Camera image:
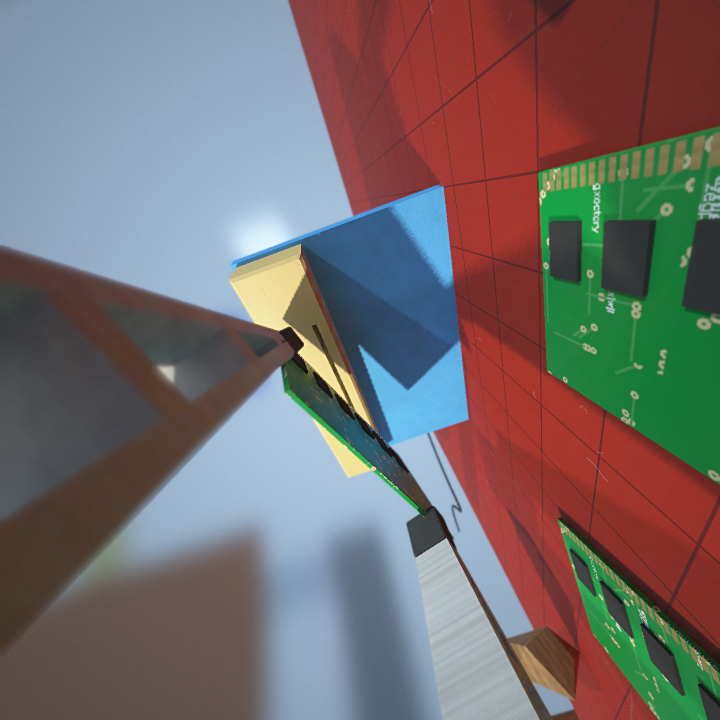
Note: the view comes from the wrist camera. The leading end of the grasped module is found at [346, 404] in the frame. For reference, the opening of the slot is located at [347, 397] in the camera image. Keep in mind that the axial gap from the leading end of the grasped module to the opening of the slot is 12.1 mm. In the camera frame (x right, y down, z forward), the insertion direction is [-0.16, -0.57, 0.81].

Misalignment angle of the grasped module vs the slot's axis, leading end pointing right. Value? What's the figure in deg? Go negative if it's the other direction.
-10
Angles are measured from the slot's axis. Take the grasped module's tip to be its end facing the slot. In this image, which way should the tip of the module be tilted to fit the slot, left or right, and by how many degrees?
Right, 10 degrees
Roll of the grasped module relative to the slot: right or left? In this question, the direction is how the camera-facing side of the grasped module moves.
Left
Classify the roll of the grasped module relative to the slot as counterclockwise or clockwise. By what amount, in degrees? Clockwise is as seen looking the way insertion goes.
Counterclockwise, 17°
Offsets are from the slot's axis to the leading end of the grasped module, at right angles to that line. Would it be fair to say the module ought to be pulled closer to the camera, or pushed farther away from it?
pushed
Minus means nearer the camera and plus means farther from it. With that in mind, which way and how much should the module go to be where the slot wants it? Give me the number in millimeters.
+7.3 mm
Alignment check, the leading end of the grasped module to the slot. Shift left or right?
Right
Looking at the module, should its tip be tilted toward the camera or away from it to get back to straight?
toward
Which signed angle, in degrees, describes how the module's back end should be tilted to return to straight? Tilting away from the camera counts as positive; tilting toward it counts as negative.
+13°
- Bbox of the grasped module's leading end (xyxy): [280, 337, 396, 454]
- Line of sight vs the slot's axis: 43°
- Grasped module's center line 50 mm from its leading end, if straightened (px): [365, 507]
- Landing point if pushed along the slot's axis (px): [343, 387]
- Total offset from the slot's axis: 7.3 mm
